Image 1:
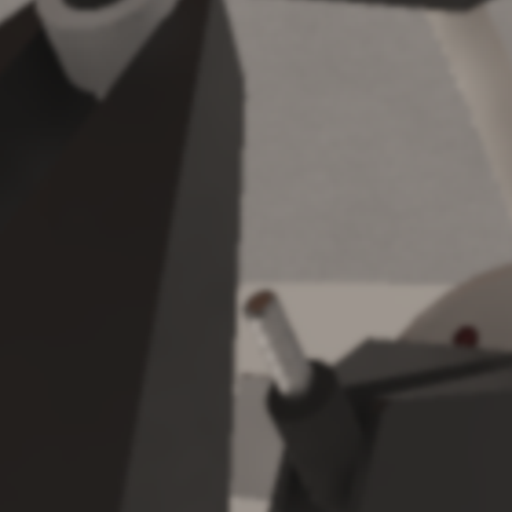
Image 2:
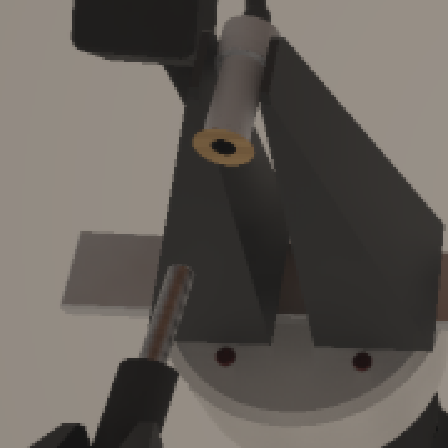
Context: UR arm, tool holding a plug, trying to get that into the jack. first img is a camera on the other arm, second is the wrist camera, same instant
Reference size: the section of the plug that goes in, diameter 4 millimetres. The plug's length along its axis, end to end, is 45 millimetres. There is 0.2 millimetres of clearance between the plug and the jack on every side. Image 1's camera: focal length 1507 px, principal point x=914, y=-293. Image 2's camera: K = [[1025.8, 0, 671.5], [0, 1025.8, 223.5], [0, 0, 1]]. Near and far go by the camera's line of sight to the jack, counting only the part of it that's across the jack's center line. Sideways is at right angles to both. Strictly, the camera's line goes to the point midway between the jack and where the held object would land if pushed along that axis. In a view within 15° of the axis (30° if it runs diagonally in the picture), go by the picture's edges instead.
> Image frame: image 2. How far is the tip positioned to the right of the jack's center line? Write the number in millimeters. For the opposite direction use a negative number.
-1.4
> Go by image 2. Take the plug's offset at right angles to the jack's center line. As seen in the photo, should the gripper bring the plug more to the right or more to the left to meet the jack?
It should bring it more to the right.
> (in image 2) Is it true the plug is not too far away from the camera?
Yes
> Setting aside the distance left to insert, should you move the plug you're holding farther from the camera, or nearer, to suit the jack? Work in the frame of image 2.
Farther
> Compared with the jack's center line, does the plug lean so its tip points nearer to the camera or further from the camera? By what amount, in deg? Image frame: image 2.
nearer, 2°
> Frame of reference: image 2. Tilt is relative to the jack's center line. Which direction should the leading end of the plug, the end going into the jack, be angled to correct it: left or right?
left
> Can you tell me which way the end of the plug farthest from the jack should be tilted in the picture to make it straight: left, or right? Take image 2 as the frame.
Right
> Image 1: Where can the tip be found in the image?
x=258, y=301
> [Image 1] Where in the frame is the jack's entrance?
x=181, y=173
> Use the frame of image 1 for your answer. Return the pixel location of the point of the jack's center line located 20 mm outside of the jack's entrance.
x=229, y=286
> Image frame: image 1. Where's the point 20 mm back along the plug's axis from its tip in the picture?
x=305, y=399
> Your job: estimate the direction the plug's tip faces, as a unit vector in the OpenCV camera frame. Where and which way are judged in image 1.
[-0.04, -0.83, -0.56]
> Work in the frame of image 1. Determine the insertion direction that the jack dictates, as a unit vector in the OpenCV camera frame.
[0.02, -0.81, -0.58]
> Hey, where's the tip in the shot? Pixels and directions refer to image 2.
x=182, y=268
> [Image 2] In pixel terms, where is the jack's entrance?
x=223, y=147
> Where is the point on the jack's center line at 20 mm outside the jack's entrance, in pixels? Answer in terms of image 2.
x=199, y=240
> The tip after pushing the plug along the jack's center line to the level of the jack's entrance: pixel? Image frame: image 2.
x=217, y=135
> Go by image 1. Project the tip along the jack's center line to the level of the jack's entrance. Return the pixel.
x=196, y=147
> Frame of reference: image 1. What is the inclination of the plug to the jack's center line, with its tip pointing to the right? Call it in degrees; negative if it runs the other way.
-2
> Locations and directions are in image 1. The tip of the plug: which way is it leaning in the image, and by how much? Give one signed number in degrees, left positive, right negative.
2°
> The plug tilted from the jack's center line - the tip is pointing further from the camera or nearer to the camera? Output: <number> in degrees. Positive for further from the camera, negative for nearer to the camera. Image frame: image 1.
3
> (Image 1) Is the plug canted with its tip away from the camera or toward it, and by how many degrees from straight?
Tip away from the camera, 3°
